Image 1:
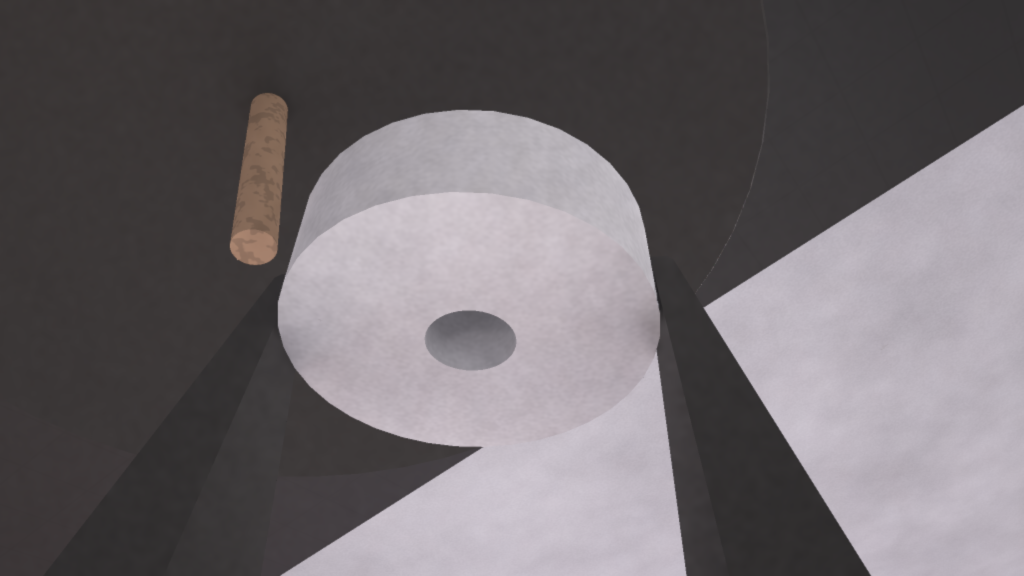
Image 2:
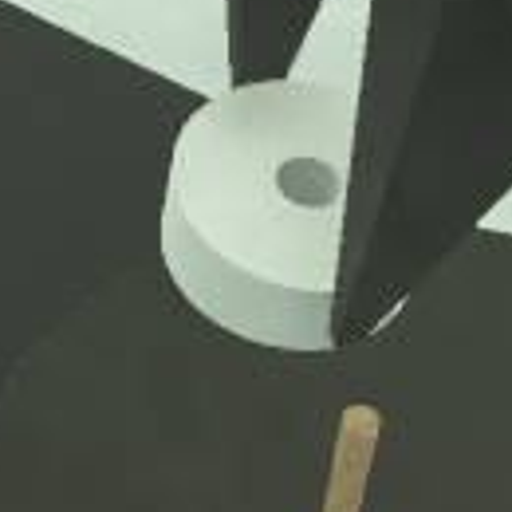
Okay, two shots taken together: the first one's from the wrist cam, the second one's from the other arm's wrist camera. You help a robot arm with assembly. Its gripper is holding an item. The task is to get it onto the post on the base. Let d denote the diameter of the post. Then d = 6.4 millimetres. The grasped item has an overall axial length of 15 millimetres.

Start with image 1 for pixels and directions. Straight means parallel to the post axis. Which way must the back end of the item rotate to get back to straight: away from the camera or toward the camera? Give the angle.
Toward the camera, 4.4°
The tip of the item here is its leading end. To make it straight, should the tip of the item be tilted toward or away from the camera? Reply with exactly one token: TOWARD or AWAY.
AWAY
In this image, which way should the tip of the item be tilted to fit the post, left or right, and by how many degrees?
Left, 10.0 degrees
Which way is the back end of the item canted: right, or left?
It's canted left.
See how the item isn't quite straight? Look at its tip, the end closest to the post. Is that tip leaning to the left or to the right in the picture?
Right
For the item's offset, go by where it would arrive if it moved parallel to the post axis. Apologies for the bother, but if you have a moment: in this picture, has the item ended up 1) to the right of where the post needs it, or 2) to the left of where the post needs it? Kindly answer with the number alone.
1
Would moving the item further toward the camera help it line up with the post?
No
